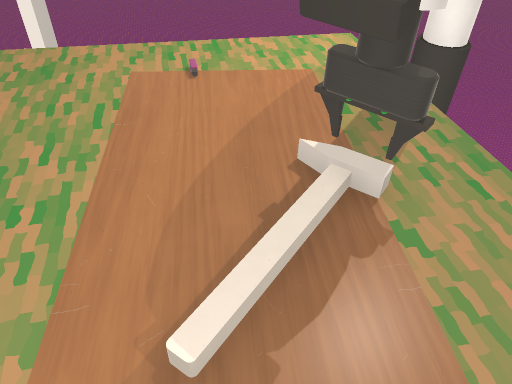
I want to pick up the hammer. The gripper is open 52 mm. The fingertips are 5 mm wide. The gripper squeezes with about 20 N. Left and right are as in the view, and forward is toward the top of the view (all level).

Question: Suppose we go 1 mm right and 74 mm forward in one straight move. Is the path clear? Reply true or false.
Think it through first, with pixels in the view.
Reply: Path of the gripper's tip: (361, 146) to (348, 109)
Height above the table: 47 mm to 47 mm
Nothing is in the way.
Answer: true
